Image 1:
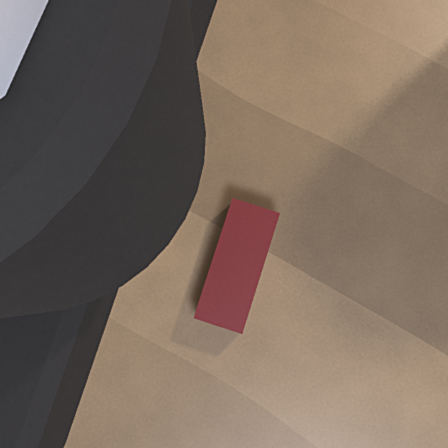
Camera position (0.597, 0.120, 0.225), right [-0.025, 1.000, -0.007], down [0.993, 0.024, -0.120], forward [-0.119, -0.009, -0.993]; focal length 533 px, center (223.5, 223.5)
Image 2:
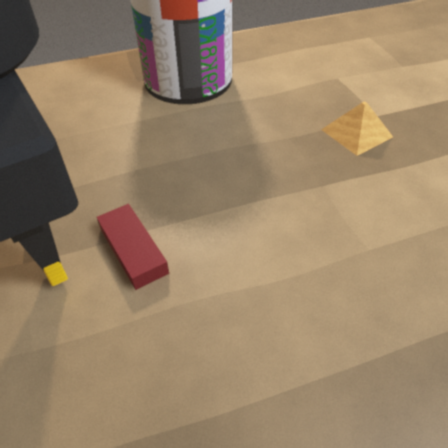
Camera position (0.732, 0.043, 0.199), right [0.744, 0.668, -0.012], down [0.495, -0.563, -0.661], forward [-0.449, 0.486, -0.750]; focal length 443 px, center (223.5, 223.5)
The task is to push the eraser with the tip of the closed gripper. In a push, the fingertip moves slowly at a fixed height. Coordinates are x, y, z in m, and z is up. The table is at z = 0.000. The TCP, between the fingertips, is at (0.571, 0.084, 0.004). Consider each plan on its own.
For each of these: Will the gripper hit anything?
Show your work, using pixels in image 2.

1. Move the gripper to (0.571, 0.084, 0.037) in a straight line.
Path of the gripper's tip: (55, 272) to (35, 233)
Height above the table: 0.004 m to 0.037 m
Nothing is in the way.
Answer: No

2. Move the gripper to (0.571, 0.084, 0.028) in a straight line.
Path of the gripper's tip: (55, 272) to (41, 245)
Height above the table: 0.004 m to 0.028 m
Nothing is in the way.
Answer: No
